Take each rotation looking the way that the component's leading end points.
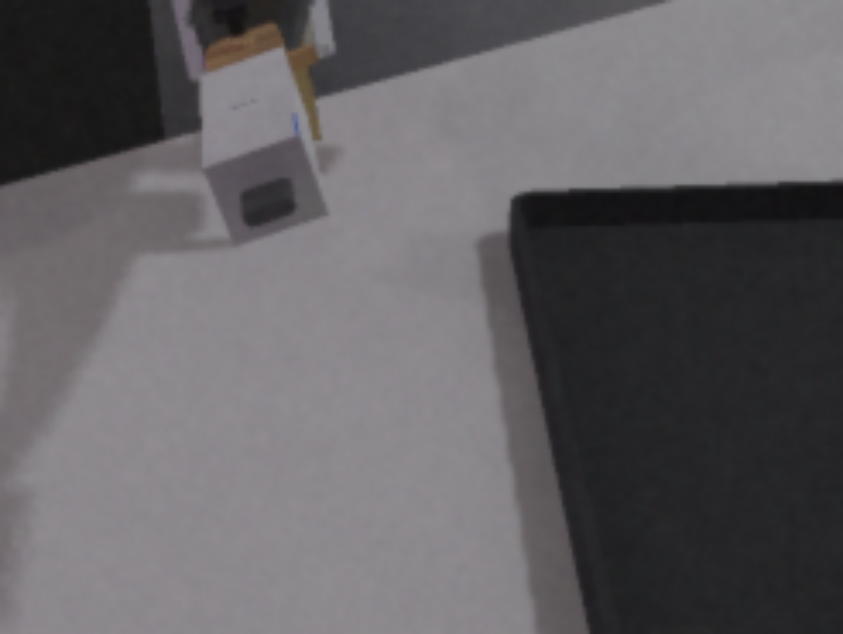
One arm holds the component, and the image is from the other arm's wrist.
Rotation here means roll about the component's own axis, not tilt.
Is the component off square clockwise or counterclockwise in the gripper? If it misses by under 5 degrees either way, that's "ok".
Clockwise
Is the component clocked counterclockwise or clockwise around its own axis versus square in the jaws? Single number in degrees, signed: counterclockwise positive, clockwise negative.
-9
